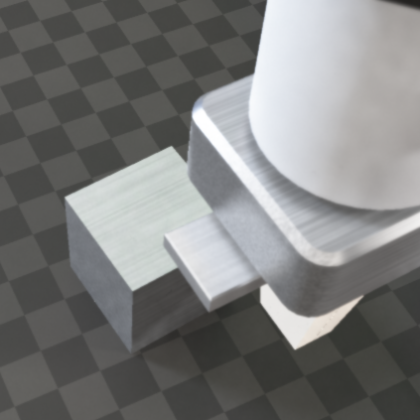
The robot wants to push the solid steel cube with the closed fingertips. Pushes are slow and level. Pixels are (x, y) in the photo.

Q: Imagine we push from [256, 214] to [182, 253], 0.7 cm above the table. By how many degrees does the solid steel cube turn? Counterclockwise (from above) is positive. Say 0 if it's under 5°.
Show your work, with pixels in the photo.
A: In the photo, it goes mostly left.
The center of mass is at [151, 250]. Projected to the push's height, it's at [150, 272].
The push's line passes through the center of mass.
Pushing left, through the center of mass, slides it with almost no turn.
Answer: 0
